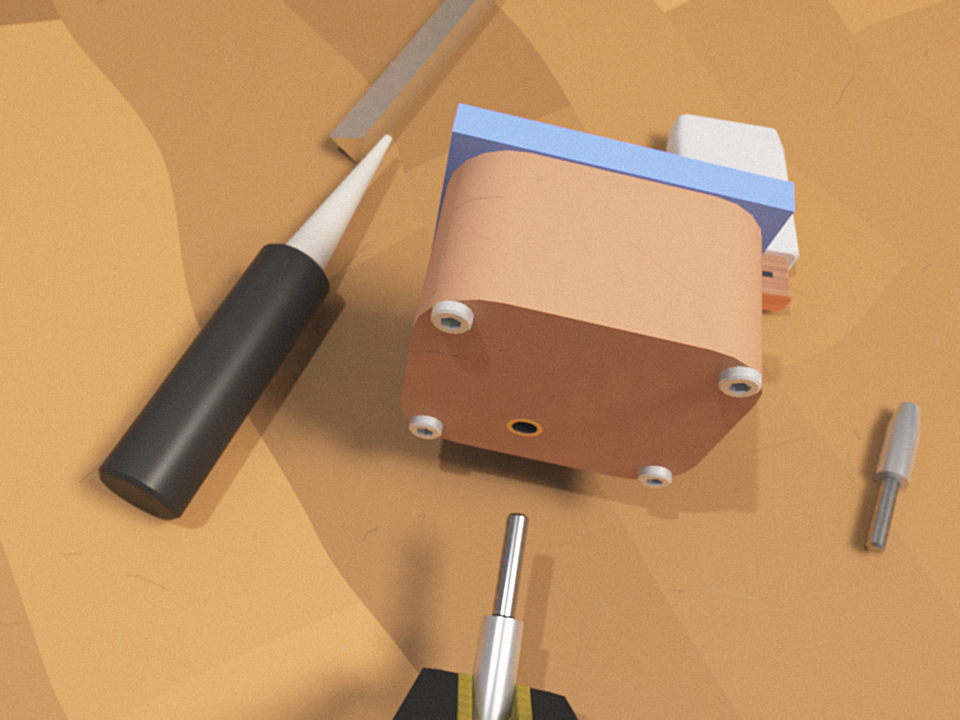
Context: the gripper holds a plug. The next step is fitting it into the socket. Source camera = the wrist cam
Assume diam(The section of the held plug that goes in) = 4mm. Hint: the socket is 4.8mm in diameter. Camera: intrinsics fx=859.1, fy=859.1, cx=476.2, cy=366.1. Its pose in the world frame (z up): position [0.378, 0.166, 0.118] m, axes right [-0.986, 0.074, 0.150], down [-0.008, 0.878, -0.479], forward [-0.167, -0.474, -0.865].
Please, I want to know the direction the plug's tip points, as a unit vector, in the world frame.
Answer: [-0.22, -0.97, 0.12]

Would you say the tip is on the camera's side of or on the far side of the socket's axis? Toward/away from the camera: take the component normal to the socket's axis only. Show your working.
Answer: Tip at (518, 515), socket at (524, 427)
Gap along the axis ≈ 15.6 mm
Pushed straight in, it lands at (530, 435)
Its miss has a component of 7.0 px away from the camera
Scale that way ≈ 2.43 px/mm
Offset = 7.0 / 2.43 = 2.9 mm
Answer: far side

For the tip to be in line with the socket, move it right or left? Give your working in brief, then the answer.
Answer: Tip at (518, 515), socket at (524, 427)
Gap along the axis ≈ 15.6 mm
Pushed straight in, it lands at (530, 435)
Its miss has a component of 6.8 px right
Scale that way ≈ 5.49 px/mm
Offset = 6.8 / 5.49 = 1.2 mm
Answer: left

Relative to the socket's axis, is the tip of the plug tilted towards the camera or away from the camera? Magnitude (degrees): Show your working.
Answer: Tip at (518, 515)
30 mm back along its center line: (491, 696)
If it were straight, that would be at (492, 693)
The difference has a component of 4.1 px away from the camera
At about 1.11 px/mm, that's 4.1 / 1.11 = 3.7 mm
Its back end leans asin(3.7 / 30) = 7° that way, so its tip points towards the camera
Answer: towards, 7 deg

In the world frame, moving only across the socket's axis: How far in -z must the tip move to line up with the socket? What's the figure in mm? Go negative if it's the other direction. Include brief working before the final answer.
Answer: Move right ≈ -1.2 mm, along [-0.96, 0.24, 0.14]
Move away from the camera ≈ -2.9 mm, along [-0.13, 0.03, -0.99]
z: -1.2 × 0.14 + -2.9 × -0.99 = 2.7 mm
Answer: -2.7

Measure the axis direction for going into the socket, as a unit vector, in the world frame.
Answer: [-0.24, -0.97, 0.00]
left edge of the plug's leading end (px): (510, 513)
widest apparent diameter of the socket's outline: 26 px
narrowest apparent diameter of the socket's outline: 12 px
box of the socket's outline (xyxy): [511, 421, 537, 433]
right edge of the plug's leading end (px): (526, 516)
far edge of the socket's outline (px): (523, 433)
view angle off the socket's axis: 63 deg
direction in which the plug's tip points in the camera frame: [0.17, -0.91, 0.39]
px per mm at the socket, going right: 5.5
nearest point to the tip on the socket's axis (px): (512, 507)
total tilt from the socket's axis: 7 deg
